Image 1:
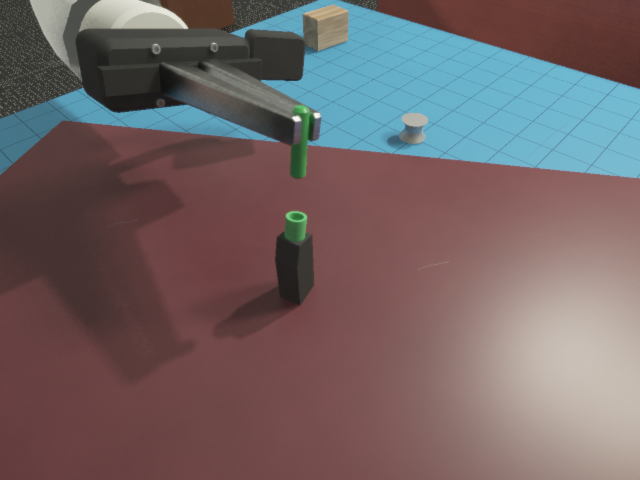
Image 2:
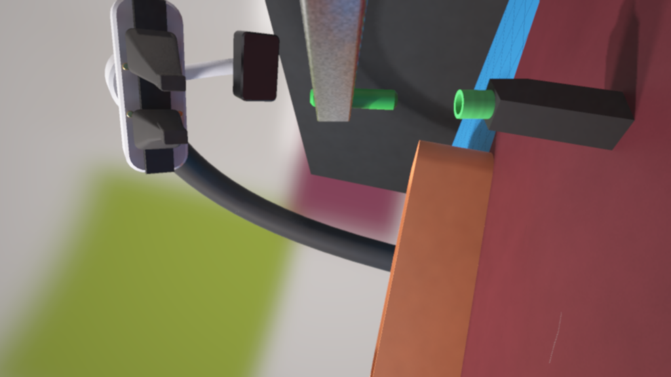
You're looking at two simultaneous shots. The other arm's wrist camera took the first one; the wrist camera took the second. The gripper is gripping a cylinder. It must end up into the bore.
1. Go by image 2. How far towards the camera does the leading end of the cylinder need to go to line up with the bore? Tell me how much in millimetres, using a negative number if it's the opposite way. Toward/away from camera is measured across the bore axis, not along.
+2.4

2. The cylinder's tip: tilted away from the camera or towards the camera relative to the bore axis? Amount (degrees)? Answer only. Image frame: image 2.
towards, 1.6°

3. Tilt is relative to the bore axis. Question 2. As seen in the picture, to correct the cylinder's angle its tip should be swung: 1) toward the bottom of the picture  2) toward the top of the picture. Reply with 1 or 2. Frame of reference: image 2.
2

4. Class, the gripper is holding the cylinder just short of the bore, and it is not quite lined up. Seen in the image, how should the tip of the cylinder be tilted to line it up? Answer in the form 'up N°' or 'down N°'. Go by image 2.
up 2.2°
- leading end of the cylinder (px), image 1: (297, 176)
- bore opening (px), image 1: (296, 216)
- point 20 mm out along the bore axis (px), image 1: (299, 179)
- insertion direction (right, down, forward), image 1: [-0.11, 0.84, 0.53]
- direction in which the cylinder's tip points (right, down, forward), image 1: [-0.07, 0.82, 0.56]
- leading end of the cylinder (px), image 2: (396, 100)
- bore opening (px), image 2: (458, 104)
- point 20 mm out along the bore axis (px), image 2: (403, 104)
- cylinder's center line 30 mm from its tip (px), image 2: (315, 96)
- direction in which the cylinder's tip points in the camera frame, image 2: [1.00, 0.05, -0.02]
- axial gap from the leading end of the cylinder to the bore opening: 22.2 mm
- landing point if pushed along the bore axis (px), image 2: (456, 100)
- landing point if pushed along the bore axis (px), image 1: (293, 218)
